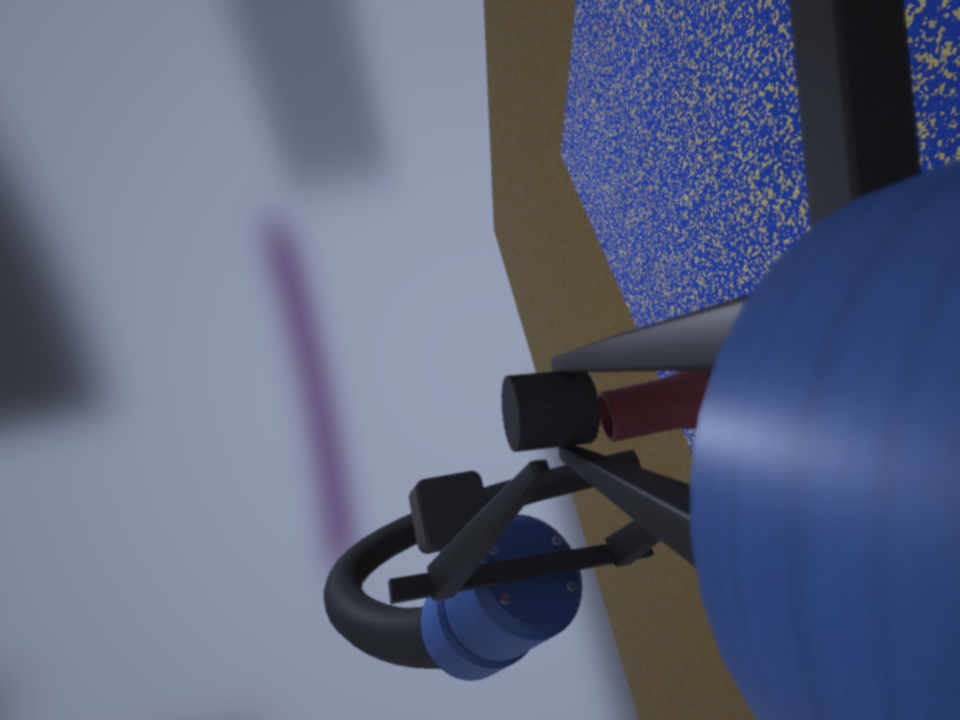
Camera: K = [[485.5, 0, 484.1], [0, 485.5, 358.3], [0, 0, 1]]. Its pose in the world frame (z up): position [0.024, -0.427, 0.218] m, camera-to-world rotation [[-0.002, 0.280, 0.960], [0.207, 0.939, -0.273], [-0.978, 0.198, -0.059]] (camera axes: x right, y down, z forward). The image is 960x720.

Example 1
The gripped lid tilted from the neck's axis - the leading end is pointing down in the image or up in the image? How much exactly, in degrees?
5.6° down
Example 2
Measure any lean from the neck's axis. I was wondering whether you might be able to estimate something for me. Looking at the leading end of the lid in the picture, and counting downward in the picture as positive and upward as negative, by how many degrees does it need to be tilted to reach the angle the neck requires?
-5.6°
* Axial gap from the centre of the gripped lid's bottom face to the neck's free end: 6 mm
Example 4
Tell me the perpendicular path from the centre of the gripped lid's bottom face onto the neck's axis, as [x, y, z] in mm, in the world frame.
[2.0, 4.5, 0.0]
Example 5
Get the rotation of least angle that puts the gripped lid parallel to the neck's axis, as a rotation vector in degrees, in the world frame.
[-5, 9, 0]
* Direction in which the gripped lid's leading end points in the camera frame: [0.98, -0.08, 0.18]
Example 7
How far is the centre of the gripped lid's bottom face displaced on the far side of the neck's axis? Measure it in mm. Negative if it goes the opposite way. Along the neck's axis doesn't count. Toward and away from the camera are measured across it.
-1
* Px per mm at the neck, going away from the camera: 0.9
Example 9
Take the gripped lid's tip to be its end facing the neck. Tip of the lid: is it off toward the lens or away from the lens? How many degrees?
Away from the lens, 7.9°
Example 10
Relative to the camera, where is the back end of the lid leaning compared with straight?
Toward the camera
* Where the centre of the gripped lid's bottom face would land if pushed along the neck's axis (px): (603, 402)
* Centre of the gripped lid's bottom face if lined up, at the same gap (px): (587, 421)
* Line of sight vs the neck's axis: 74.4°
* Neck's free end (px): (605, 417)
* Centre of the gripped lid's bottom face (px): (584, 406)
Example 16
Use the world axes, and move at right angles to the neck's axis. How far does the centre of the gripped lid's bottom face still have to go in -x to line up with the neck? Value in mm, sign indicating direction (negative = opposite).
-2
